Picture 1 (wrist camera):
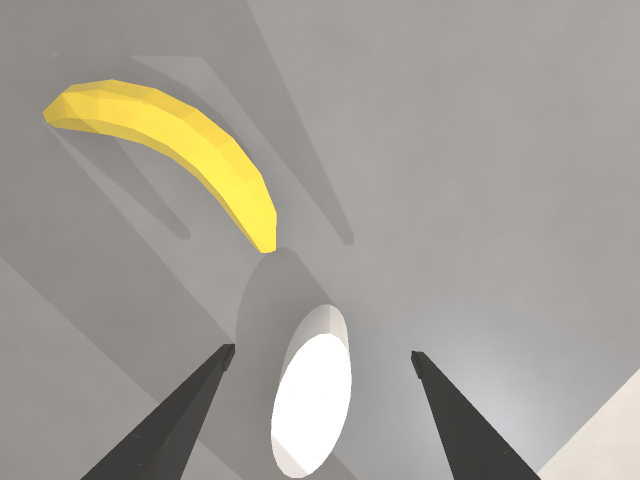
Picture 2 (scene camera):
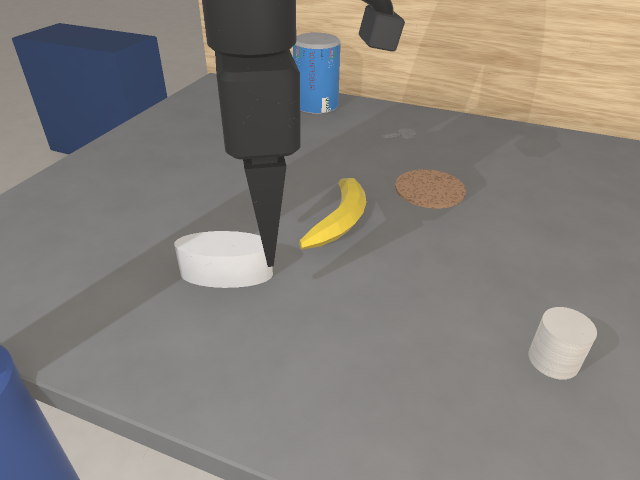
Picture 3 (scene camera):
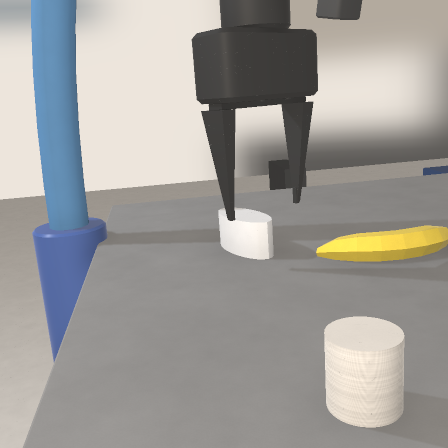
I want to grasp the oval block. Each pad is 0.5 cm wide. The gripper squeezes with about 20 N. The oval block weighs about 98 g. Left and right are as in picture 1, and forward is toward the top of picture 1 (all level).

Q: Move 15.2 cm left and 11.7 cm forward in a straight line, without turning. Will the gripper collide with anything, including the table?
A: No
